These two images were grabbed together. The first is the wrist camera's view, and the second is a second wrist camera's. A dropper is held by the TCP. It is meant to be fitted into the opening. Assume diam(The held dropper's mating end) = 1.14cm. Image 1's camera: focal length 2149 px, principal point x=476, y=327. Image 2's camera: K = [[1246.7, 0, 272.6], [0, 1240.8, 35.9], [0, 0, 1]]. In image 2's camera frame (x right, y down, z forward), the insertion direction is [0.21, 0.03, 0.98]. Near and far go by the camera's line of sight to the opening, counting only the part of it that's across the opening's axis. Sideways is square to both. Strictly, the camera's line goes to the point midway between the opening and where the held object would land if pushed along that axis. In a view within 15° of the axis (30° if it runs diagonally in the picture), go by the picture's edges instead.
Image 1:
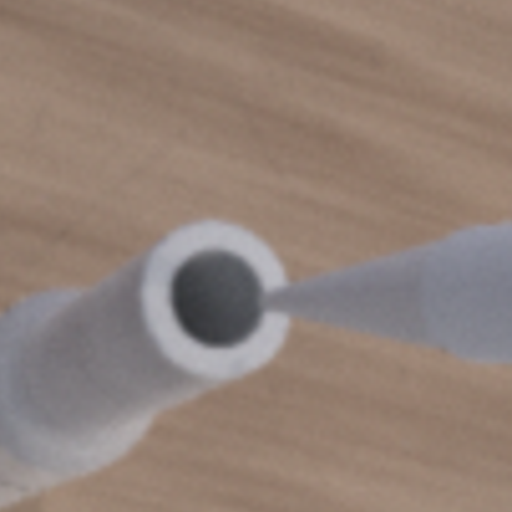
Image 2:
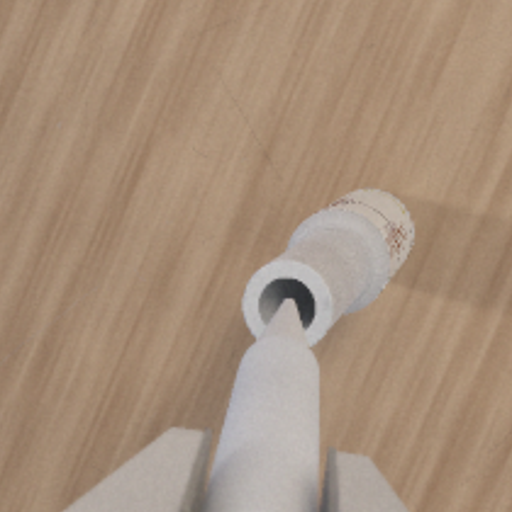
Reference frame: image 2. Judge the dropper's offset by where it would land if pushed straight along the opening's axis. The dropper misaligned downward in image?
No

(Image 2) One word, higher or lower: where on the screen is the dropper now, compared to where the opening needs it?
higher

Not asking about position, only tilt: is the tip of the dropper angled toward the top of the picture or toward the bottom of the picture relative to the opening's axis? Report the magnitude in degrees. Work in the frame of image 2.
1 deg up

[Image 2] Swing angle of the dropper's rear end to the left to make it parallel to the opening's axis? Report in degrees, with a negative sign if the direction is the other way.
+10

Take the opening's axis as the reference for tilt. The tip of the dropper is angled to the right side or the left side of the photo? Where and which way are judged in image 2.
It is angled to the left side.
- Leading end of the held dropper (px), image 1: x=267, y=300
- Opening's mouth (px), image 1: x=218, y=298
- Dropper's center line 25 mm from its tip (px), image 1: x=356, y=298
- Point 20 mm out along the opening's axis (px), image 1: x=280, y=264
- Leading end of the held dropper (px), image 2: x=289, y=303
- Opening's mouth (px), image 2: x=286, y=306
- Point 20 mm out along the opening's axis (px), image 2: x=265, y=326
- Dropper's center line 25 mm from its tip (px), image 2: x=285, y=333
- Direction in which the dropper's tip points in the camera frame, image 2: [0.04, 0.01, 1.00]
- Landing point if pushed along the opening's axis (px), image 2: x=297, y=295
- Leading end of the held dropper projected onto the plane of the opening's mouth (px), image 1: x=240, y=315

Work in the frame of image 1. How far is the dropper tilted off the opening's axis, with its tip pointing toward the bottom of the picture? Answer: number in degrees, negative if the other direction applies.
-9
